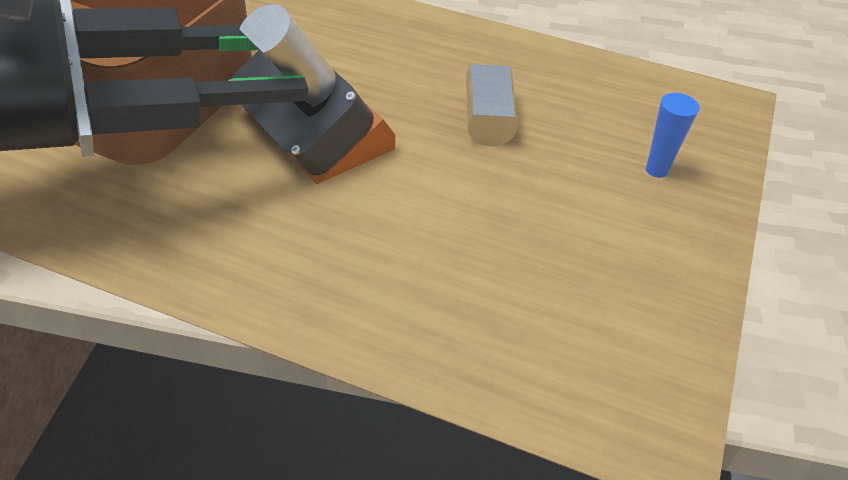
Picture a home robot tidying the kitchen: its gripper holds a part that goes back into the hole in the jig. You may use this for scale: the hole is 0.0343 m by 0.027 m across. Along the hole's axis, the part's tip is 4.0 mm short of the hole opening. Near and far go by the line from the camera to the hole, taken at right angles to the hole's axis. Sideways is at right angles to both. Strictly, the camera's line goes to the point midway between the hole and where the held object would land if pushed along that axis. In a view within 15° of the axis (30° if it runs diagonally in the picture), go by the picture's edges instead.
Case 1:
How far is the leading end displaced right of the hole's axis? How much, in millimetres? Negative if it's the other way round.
6.0
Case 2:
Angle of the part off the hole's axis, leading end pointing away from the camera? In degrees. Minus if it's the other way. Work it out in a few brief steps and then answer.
If it were straight, the part would be seen about 45° from end-on
It's seen about 44° from end-on
Its tail end leans 45 - 44 = 1° towards the camera, so its leading end points away from the camera
=> 1
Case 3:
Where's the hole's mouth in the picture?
[307, 95]
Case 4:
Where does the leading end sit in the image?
[311, 85]
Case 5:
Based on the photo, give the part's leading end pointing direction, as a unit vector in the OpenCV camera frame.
[0.35, 0.38, 0.86]
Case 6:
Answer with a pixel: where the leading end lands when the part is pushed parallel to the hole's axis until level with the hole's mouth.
[314, 88]
